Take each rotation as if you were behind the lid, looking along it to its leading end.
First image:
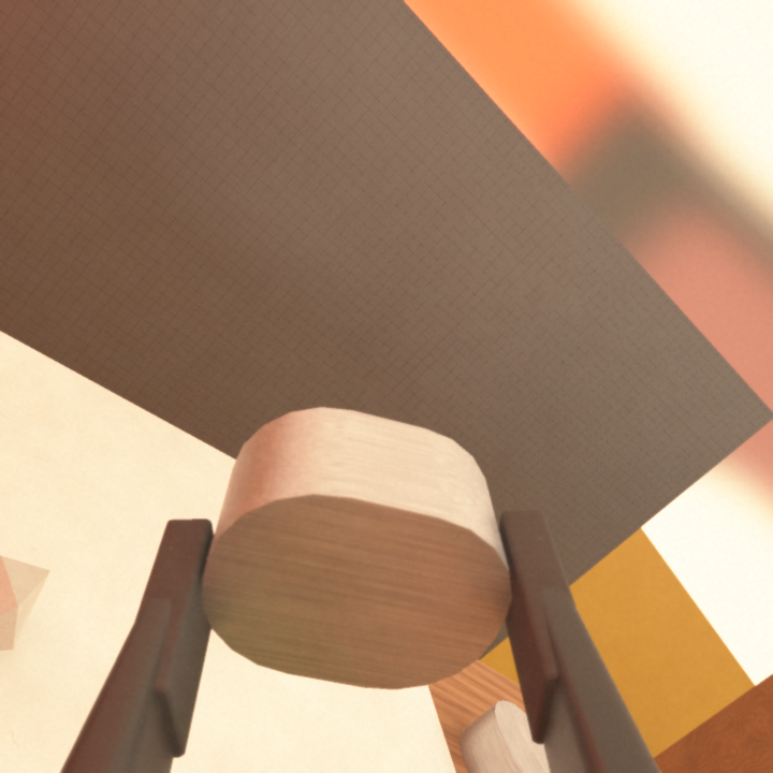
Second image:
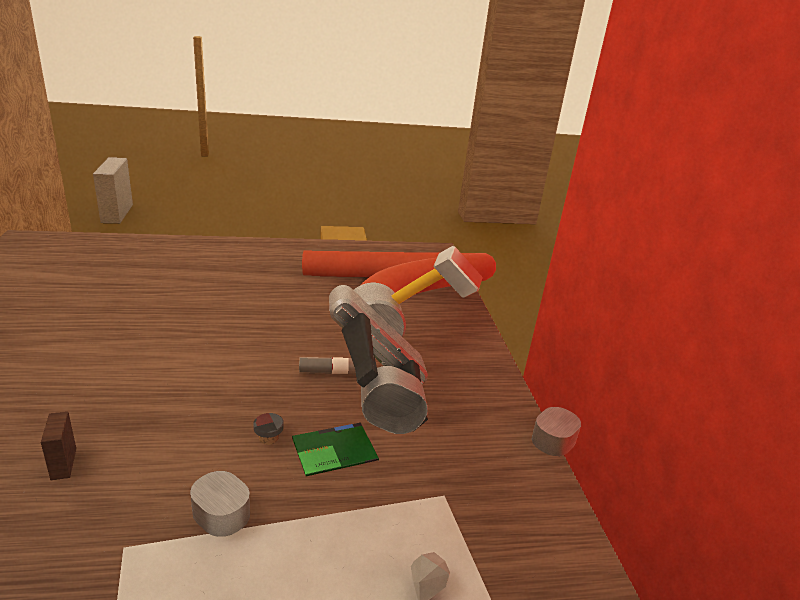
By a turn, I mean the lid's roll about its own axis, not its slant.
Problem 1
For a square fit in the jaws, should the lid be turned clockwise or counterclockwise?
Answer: counterclockwise
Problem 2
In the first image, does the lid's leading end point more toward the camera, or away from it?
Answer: away
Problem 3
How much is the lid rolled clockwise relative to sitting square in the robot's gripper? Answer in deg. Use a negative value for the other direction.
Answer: 17.3
